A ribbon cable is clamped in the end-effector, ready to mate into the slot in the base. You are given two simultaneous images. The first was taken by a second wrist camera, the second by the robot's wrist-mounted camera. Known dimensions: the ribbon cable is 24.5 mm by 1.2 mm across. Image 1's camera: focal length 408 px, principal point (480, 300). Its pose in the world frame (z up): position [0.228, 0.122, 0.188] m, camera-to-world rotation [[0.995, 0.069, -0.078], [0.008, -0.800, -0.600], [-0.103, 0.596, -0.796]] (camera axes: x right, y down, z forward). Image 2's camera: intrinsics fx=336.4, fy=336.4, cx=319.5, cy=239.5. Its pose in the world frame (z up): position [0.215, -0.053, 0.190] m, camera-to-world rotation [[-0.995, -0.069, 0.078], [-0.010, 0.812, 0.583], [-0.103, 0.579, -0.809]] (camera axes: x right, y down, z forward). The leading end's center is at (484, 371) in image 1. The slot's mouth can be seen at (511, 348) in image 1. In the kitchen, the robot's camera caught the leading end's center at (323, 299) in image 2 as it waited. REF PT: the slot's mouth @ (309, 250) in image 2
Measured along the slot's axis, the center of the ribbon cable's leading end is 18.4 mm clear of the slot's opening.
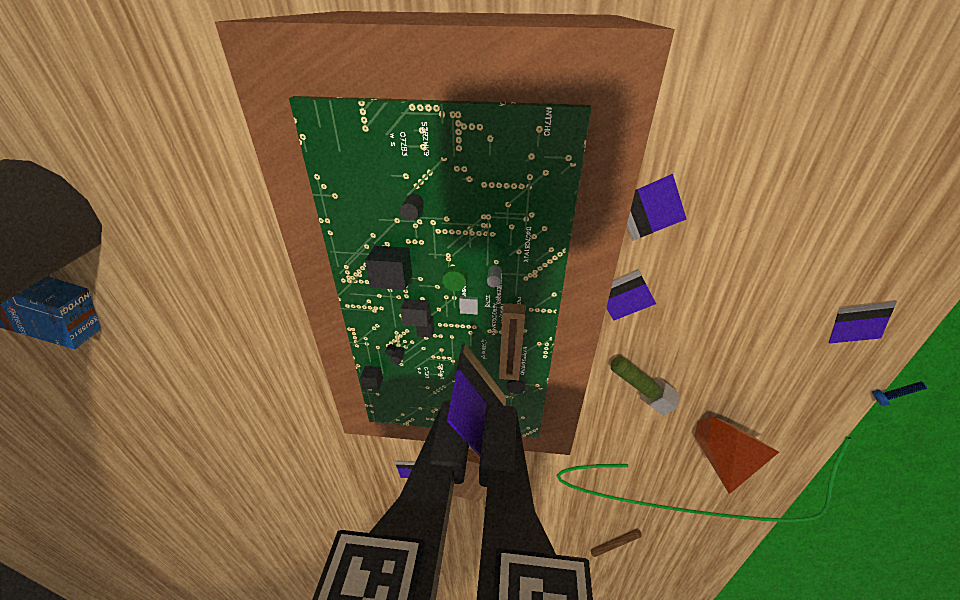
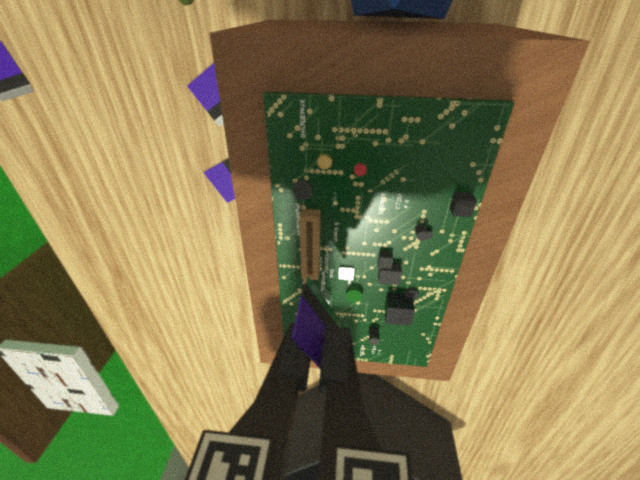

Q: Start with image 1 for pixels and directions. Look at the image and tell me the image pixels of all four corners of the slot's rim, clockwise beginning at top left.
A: (510, 319), (516, 319), (512, 375), (506, 374)
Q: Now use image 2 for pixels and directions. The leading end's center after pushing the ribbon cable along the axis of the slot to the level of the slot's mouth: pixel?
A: (327, 266)
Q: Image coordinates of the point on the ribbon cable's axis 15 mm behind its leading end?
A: (319, 333)
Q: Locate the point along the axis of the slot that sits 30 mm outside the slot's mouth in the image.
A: (297, 307)
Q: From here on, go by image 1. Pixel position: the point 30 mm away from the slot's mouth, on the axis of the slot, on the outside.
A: (506, 423)
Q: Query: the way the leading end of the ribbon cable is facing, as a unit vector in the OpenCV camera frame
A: [0.10, -0.60, 0.80]
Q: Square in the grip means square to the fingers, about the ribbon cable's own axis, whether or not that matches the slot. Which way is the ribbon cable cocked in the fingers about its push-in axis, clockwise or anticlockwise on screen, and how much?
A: anticlockwise, 30°
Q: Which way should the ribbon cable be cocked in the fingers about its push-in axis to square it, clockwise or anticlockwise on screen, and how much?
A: clockwise, 30°
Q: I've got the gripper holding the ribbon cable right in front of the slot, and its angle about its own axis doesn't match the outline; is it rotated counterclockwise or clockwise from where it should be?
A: It's rotated 30° counterclockwise from where it should be.
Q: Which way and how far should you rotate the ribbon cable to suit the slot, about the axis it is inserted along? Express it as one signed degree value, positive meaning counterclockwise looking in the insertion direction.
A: -30°
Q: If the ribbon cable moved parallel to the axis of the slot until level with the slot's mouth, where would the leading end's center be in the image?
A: (490, 330)
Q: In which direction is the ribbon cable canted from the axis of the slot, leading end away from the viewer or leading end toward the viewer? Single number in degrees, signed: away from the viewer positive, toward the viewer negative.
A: 0
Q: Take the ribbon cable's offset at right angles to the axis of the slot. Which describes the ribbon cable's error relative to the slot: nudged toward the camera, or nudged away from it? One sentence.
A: It's nudged toward the camera.
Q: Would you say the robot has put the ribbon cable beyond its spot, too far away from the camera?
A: No
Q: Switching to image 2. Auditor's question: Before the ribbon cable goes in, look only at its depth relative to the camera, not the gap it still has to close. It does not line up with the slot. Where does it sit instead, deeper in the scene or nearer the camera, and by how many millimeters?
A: Deeper in the scene, 6 mm
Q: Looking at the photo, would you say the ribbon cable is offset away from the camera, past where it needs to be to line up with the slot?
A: Yes
